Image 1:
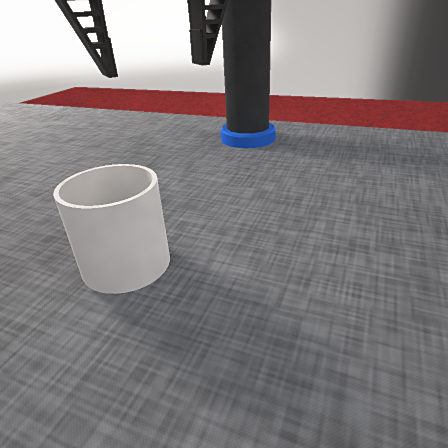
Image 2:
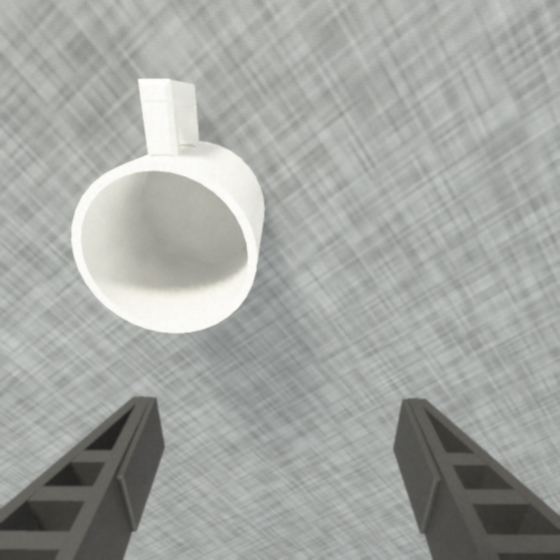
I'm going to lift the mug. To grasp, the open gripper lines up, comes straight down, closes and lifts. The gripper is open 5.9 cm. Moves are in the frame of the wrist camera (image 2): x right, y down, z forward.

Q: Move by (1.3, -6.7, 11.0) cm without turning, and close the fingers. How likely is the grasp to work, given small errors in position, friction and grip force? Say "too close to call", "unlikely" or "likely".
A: too close to call

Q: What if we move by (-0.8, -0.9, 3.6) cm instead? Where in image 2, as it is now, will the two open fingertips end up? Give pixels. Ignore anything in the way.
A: (169, 357) and (340, 358)

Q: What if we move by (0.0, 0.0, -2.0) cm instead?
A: (128, 461) and (429, 464)

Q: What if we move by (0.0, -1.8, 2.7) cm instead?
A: (187, 334) and (370, 335)

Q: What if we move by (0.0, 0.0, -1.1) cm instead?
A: (145, 442) and (413, 444)

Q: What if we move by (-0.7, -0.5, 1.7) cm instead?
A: (156, 385) and (356, 386)

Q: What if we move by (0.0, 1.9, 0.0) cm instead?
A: (161, 499) and (396, 501)

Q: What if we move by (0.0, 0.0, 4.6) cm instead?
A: (200, 375) and (358, 376)
